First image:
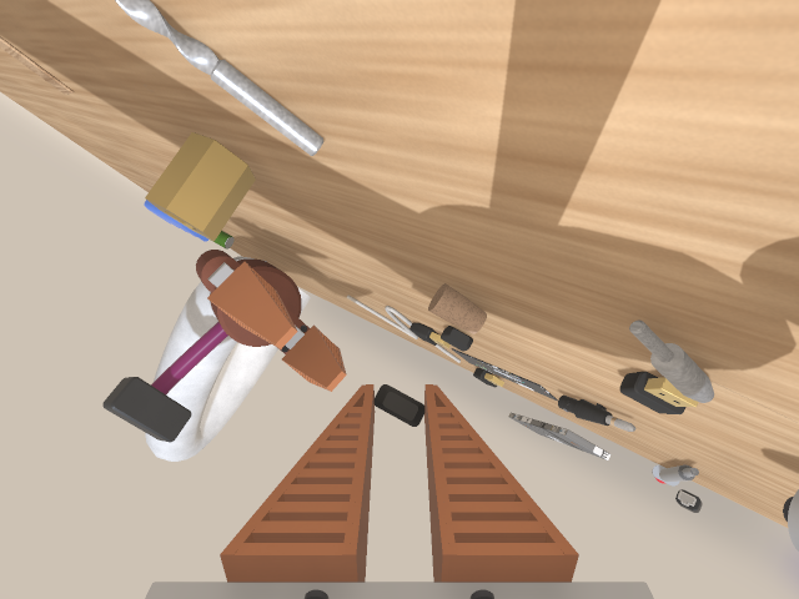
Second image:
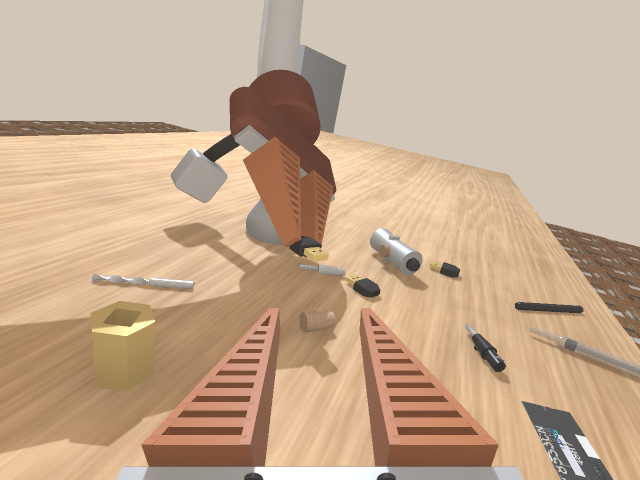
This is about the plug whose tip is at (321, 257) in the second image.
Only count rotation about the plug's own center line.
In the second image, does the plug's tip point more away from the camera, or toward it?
Toward
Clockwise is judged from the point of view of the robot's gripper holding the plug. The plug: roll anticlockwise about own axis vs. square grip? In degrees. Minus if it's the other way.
-28
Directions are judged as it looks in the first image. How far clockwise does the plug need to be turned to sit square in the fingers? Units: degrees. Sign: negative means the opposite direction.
-28
